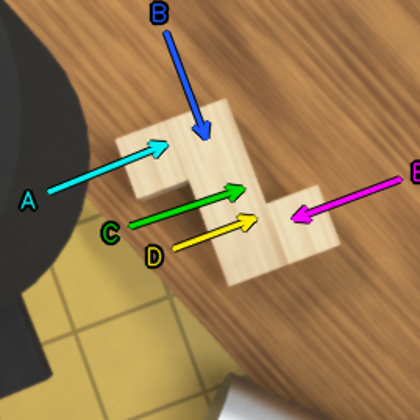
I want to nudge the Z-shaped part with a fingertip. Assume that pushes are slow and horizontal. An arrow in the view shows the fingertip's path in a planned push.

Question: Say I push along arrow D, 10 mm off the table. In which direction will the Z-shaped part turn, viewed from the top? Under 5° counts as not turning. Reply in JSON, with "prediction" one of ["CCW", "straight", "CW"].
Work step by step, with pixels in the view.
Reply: The push goes from (174, 248) to (253, 218).
In the view, it goes mostly right.
The center of mass is at (226, 193).
The push's line passes below the center of mass.
Pushing right, below the center of mass, turns it counterclockwise.
Answer: {"prediction": "CCW"}
